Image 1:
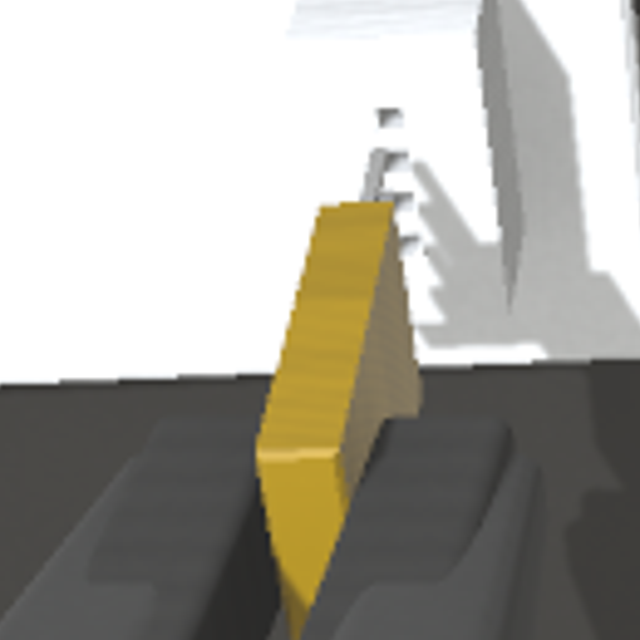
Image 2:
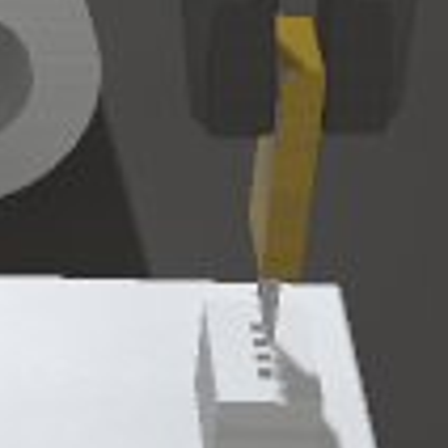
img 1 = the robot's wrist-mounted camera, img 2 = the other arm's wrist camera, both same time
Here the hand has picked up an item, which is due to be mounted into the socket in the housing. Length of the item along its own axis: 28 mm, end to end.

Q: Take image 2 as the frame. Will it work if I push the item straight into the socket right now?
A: Yes. It's lined up and straight, so slide it straight in.

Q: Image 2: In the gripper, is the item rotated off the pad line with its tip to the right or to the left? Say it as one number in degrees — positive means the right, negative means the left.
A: -4.9

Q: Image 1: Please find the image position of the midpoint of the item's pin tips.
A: (389, 218)

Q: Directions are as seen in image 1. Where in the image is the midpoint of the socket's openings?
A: (400, 184)

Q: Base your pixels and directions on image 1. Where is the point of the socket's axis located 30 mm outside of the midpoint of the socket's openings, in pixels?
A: (319, 534)

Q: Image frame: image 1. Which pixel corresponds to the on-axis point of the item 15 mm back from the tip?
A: (353, 383)

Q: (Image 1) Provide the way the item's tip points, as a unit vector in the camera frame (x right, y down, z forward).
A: [-0.08, -0.54, 0.84]

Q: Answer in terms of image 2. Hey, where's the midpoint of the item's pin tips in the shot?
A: (264, 318)

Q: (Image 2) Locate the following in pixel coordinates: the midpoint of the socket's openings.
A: (262, 350)

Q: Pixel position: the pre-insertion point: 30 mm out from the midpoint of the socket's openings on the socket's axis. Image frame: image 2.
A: (296, 61)

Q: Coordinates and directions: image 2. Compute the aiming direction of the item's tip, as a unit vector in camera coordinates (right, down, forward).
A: [-0.14, 0.90, 0.41]

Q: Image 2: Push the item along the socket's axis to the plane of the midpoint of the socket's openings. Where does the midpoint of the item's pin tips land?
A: (261, 350)

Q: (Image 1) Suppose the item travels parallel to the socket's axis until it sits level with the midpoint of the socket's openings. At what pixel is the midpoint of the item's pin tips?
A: (397, 184)

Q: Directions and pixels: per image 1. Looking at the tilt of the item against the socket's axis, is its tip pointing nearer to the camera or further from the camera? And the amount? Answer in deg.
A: 0.2° further

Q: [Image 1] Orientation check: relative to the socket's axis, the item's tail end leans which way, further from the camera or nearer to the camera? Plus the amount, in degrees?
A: 0.2° nearer
